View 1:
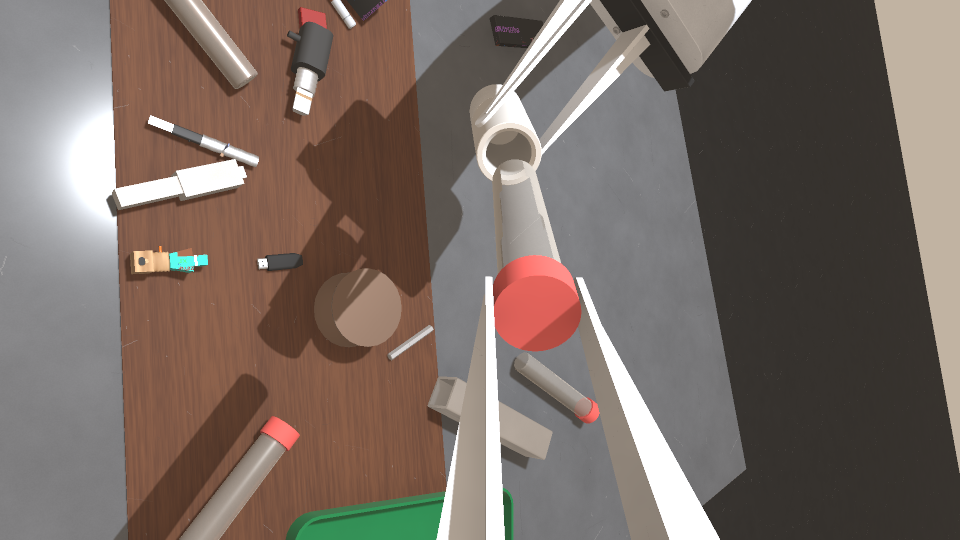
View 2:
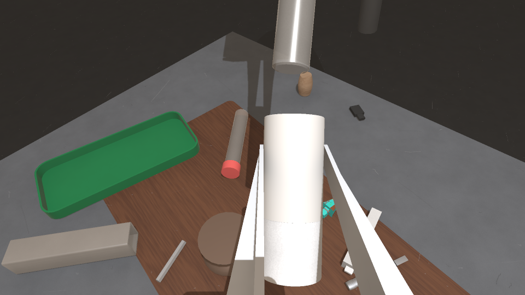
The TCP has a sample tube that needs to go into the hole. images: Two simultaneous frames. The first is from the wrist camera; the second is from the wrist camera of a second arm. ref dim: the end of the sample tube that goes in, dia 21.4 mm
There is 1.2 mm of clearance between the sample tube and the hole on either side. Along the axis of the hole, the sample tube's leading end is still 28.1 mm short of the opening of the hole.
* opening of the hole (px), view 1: (509, 154)
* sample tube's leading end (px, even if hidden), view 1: (514, 180)
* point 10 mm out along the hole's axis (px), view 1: (511, 161)
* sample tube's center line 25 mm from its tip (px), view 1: (517, 198)
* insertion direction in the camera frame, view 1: [-0.06, -0.49, 0.87]
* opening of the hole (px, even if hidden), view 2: (294, 117)
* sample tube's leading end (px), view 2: (290, 69)
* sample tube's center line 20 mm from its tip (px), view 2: (293, 35)
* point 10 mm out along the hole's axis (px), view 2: (294, 100)
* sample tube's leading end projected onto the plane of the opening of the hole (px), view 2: (289, 118)
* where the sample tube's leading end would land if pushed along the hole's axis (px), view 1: (508, 161)

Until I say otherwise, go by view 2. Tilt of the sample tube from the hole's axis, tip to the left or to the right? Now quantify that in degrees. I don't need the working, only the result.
4 degrees left

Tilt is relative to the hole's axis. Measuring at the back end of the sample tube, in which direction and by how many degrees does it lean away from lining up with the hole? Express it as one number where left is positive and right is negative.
-4°

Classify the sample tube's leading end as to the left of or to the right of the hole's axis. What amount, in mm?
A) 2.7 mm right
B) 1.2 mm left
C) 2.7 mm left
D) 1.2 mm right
C

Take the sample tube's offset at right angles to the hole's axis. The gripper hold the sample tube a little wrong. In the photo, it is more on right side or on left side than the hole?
Left side

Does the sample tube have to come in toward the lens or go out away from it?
in

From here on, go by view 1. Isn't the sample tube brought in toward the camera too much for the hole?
No

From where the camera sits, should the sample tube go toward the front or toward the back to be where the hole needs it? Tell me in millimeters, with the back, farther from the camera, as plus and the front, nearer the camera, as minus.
-3.3 mm
